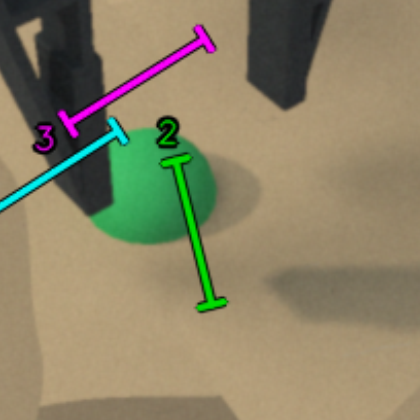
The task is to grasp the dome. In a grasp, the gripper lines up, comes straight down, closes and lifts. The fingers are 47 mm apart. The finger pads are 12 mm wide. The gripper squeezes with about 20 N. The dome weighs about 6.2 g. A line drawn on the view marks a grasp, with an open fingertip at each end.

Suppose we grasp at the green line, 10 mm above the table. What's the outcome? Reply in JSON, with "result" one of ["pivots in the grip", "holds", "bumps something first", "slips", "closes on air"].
{"result": "bumps something first"}
